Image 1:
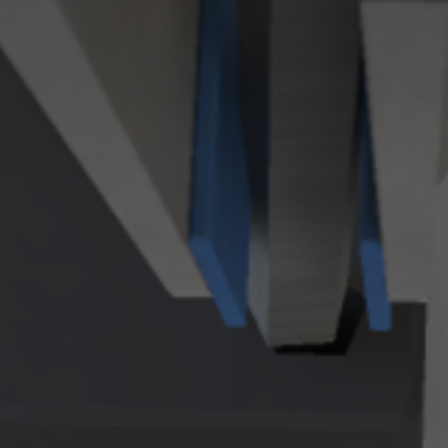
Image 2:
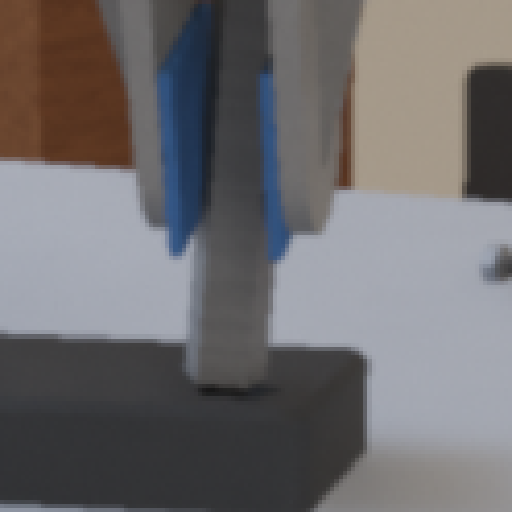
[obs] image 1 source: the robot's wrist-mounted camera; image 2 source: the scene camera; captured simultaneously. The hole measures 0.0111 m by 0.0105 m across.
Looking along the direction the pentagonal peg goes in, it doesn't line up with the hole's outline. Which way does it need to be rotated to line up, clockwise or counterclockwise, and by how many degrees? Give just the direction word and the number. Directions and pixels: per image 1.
clockwise 8
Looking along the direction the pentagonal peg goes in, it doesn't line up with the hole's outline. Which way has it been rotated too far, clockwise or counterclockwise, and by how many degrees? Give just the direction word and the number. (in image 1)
counterclockwise 8
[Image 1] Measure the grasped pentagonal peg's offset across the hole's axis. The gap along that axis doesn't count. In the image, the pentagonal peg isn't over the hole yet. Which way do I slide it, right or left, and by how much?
Right, 1.5 mm
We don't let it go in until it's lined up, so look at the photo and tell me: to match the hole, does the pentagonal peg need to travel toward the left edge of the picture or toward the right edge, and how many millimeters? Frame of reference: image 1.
Toward the right edge, 1.5 mm
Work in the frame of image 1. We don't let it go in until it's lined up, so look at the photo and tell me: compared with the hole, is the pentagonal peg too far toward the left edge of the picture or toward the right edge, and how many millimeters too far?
Toward the left edge, 1.5 mm
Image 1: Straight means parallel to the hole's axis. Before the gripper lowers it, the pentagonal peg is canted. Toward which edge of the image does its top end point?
Right
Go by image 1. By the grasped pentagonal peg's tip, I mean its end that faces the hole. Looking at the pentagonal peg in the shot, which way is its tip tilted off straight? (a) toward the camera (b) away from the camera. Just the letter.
b
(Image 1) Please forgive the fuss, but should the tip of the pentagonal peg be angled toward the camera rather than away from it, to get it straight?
Yes
